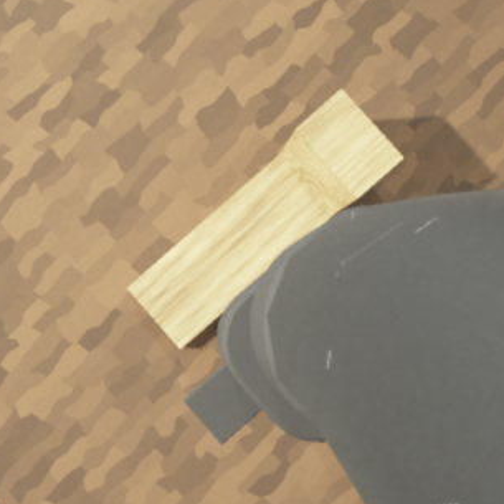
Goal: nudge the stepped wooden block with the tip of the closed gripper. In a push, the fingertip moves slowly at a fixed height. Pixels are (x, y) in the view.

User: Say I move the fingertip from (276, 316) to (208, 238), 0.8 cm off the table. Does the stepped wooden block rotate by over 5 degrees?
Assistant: Yes.
